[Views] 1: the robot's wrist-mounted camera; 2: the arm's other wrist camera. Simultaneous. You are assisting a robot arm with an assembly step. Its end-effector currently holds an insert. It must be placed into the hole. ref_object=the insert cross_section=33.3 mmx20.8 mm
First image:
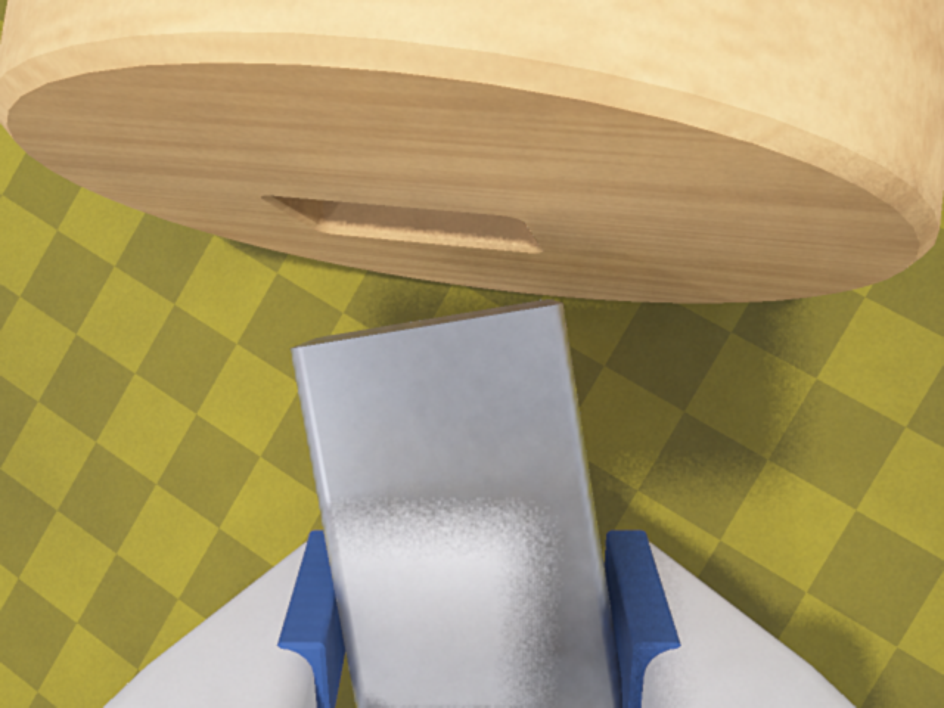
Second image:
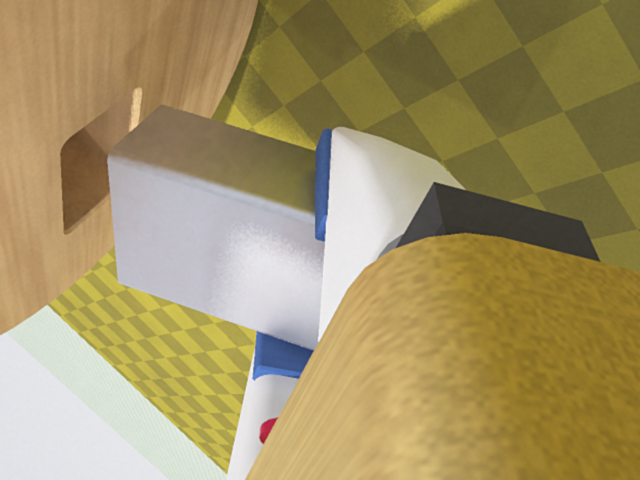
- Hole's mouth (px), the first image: (408, 225)
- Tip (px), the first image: (429, 322)
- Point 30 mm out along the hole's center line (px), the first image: (376, 445)
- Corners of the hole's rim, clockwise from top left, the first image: (260, 195), (516, 218), (540, 252), (322, 232)
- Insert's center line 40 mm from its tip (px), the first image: (479, 616)
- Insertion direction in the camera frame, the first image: [0.14, -0.99, 0.06]
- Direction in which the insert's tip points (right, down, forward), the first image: [-0.16, -0.98, -0.09]
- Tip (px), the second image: (141, 196)
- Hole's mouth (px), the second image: (101, 165)
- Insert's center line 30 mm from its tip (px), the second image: (280, 241)
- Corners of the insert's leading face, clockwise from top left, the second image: (106, 152), (165, 100), (166, 228), (118, 287)
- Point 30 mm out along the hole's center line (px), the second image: (213, 248)
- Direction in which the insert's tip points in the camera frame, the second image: [-0.94, -0.30, 0.12]
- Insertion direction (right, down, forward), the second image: [-0.80, -0.59, 0.03]
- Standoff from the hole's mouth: 13.0 mm
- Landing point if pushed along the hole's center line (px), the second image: (90, 158)
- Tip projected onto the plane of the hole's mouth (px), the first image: (443, 223)
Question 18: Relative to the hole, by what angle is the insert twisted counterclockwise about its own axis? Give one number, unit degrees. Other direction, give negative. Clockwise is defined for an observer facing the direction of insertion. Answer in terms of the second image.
-12
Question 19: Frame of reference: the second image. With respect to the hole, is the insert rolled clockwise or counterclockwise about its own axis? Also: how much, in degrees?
Clockwise, 12°
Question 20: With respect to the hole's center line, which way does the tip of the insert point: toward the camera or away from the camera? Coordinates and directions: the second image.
Away
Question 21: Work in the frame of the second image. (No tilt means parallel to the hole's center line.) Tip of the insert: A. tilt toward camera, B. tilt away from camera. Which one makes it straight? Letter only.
A
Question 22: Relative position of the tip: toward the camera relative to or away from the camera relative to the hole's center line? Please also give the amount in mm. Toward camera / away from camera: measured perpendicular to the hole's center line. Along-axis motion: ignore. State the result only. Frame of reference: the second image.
Toward, 6.8 mm
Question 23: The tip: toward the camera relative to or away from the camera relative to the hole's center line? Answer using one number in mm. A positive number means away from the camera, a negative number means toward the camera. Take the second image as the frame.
-6.8
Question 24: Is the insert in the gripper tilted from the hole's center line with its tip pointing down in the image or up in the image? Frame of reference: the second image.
Down
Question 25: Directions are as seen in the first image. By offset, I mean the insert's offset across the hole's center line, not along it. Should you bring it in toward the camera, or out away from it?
Out away from it
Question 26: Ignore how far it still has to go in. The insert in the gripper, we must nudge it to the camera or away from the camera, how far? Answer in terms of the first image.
Away from the camera, 5.0 mm.
